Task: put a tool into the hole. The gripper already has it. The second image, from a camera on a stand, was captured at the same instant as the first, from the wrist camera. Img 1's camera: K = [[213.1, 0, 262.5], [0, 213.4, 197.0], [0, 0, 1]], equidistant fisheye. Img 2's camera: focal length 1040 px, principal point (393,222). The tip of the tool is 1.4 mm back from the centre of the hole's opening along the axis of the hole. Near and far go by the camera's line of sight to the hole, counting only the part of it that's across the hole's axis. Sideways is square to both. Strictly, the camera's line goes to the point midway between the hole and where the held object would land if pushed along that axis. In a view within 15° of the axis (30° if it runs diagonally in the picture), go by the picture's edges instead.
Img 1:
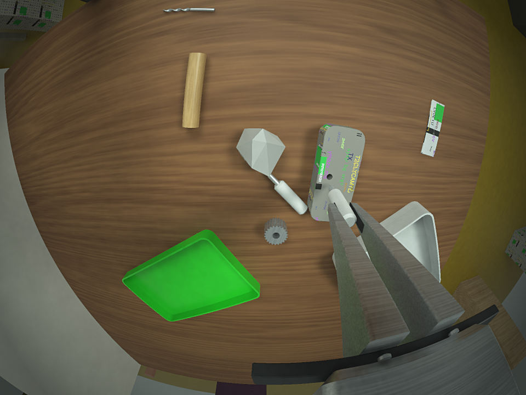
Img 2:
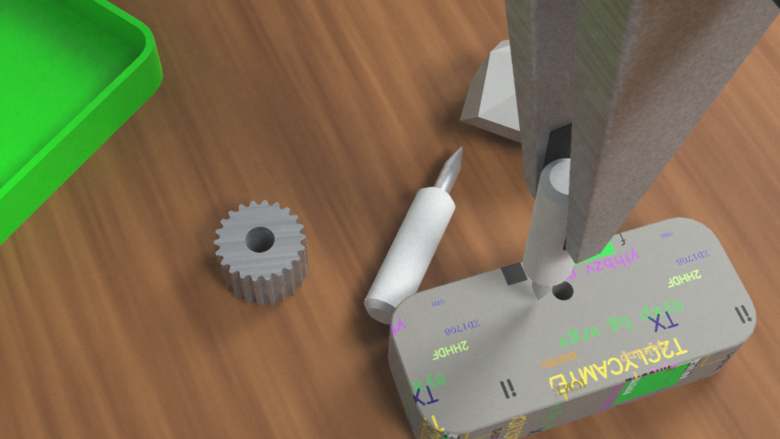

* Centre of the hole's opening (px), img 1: (329,176)
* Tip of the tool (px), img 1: (329,185)
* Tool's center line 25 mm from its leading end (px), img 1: (335,196)
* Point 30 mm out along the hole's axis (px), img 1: (338,188)
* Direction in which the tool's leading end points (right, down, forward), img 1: [0.04, -0.46, 0.88]
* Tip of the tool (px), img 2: (538,298)
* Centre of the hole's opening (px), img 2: (562,290)
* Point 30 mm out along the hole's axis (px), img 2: (583,240)
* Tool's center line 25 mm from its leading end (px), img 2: (548,258)
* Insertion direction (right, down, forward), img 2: [-0.03, 0.49, 0.87]
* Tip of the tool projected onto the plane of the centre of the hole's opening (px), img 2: (537,300)
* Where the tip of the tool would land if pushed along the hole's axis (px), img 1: (328,184)
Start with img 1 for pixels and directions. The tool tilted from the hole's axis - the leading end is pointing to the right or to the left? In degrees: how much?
Right, 1 degree
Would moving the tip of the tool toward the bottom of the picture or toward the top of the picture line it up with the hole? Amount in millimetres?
Up, 8.0 mm
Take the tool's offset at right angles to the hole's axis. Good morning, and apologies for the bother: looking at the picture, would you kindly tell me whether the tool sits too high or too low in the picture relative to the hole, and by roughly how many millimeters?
Too low, by 8.0 mm
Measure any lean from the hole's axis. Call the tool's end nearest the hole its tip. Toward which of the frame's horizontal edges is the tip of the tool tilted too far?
Toward the top edge
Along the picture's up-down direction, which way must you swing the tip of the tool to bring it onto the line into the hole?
Downward
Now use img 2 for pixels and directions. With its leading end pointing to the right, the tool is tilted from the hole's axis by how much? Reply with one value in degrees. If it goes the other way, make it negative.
2
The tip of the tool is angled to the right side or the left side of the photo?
It is angled to the right side.
